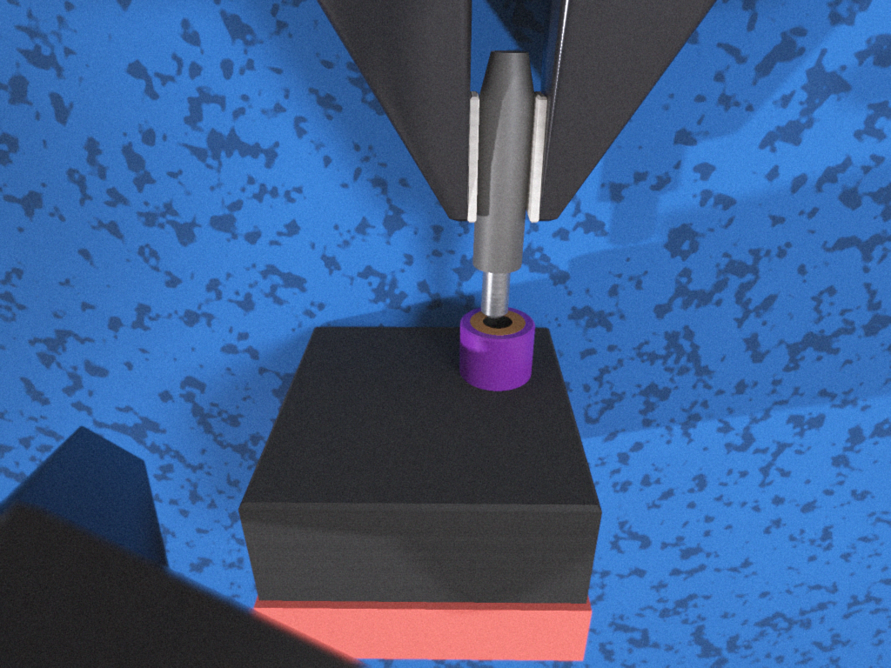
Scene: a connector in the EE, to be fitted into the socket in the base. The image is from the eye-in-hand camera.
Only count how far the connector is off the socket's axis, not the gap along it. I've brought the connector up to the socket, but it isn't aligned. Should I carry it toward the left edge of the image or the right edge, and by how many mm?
The right edge, 0.8 mm
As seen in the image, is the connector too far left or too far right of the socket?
Too far left
